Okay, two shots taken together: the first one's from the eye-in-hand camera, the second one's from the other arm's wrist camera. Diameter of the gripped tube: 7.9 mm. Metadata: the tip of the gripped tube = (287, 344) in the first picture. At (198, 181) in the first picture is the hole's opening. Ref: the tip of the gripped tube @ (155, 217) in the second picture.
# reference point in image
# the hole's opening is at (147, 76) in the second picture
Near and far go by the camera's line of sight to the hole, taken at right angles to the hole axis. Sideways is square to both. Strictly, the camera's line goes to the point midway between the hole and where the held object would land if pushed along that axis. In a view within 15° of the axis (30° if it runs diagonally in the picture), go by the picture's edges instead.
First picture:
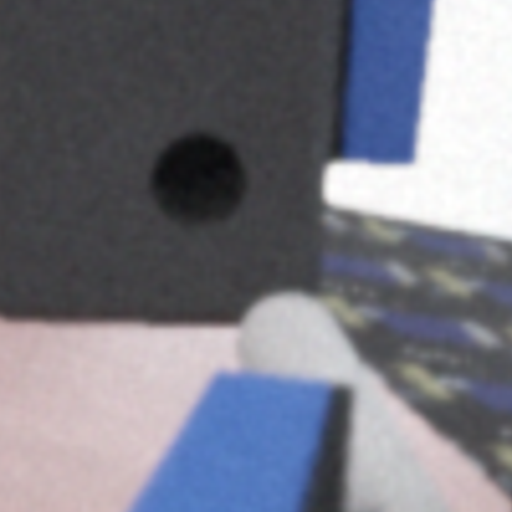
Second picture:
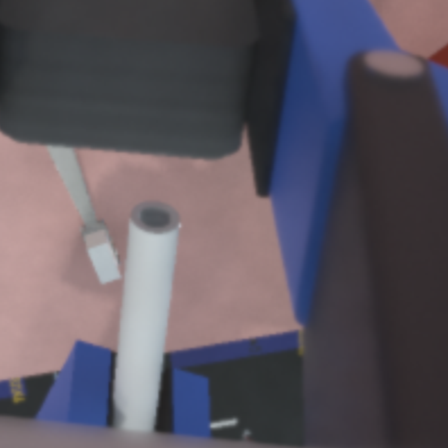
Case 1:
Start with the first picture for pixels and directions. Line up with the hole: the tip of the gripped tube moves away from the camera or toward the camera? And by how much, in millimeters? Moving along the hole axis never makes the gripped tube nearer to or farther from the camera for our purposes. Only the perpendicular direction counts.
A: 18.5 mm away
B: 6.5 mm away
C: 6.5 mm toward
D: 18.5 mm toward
C

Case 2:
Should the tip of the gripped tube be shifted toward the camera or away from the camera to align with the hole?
toward

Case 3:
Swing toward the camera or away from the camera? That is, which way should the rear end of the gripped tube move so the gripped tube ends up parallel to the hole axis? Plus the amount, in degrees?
0°
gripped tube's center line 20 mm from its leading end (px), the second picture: (145, 310)
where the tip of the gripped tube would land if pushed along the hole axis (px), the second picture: (172, 58)
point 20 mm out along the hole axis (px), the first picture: (230, 241)
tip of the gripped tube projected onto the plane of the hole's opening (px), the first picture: (234, 246)
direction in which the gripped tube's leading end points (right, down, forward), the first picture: [-0.17, -0.43, 0.89]
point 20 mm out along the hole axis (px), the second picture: (136, 191)
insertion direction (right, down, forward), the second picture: [0.04, -0.87, -0.48]
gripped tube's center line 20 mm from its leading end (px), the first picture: (335, 435)

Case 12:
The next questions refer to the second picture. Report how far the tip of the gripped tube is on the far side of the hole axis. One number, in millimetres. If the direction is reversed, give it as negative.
5.6

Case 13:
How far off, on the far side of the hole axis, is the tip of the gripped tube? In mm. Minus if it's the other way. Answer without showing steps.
5.6
